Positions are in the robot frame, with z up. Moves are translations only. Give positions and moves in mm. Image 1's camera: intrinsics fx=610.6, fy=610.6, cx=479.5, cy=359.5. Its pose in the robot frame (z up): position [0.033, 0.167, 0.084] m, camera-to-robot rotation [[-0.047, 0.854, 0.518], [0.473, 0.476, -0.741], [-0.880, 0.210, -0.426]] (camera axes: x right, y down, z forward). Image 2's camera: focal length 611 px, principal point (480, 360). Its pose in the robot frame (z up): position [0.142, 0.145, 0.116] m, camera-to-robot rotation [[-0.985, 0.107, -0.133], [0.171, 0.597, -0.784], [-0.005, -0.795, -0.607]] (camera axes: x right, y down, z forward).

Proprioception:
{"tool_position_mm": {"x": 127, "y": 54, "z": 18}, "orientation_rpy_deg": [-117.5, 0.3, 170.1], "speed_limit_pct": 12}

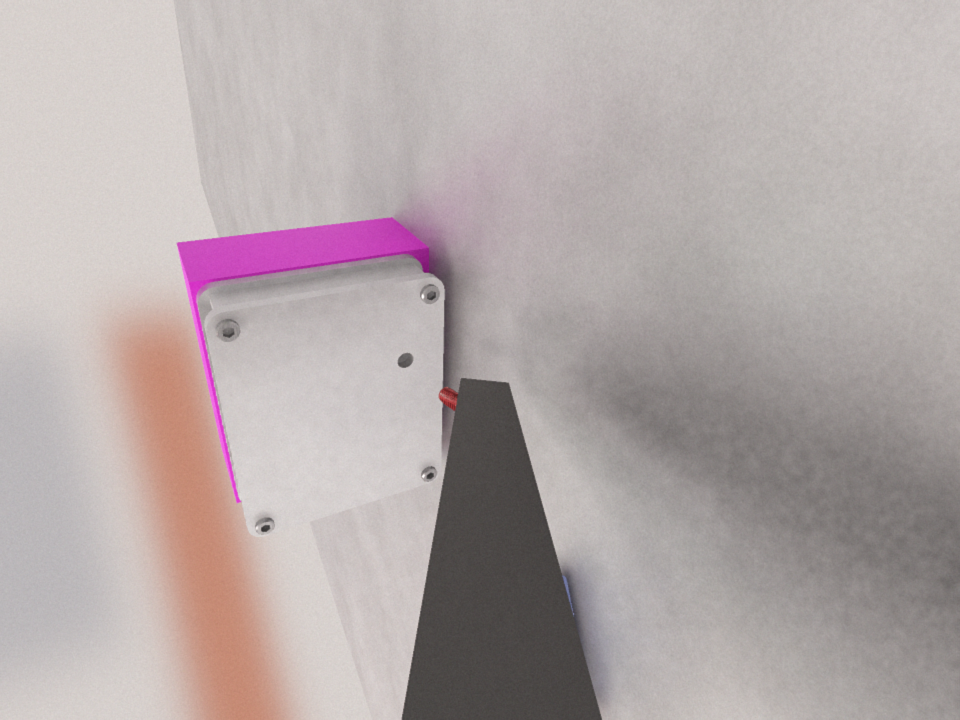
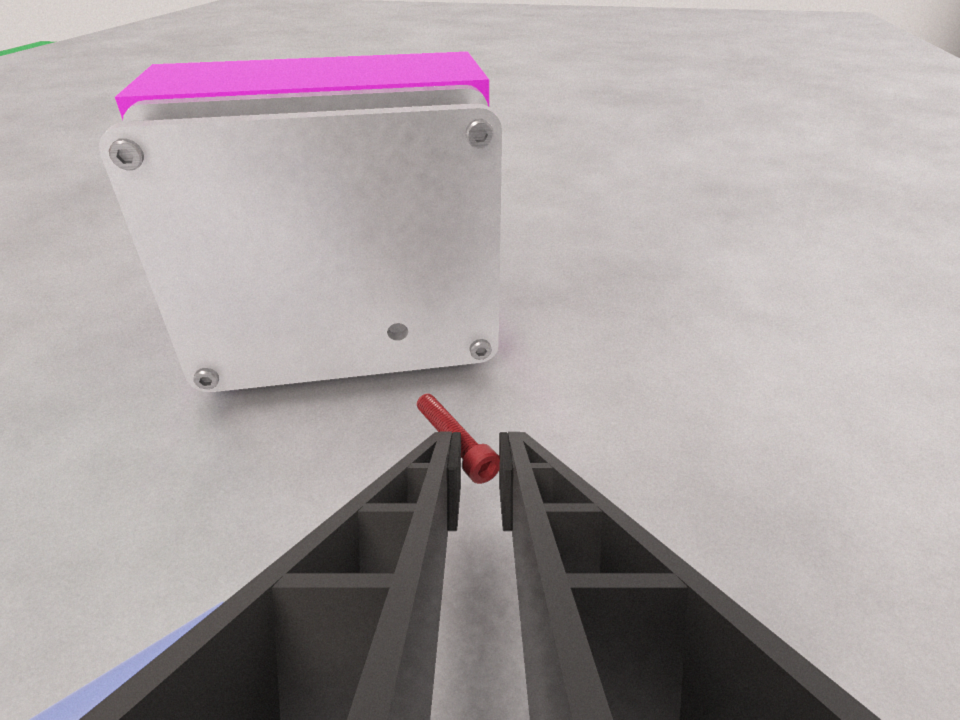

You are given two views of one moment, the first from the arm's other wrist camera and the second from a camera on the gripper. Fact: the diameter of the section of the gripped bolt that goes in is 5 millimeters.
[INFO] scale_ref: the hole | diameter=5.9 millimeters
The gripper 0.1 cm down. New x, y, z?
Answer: {"x": 127, "y": 54, "z": 17}
